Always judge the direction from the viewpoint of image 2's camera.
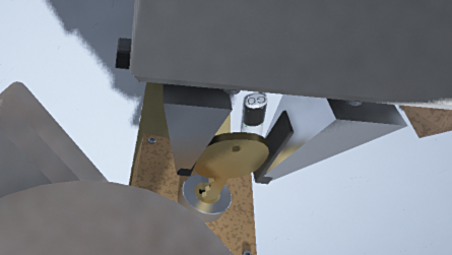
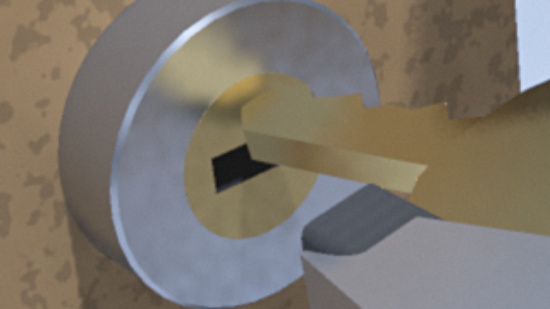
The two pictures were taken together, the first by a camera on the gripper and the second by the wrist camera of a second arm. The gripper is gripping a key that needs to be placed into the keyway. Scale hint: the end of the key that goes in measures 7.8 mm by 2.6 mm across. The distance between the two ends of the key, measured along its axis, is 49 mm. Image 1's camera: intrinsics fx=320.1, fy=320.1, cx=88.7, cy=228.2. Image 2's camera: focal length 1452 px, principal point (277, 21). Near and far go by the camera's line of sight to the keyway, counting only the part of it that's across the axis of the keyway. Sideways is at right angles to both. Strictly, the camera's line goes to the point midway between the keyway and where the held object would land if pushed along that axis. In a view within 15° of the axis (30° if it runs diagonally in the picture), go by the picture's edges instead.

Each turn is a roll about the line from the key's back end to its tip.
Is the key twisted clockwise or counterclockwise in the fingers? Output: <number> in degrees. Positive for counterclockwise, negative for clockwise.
2

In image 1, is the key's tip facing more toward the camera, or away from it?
Away
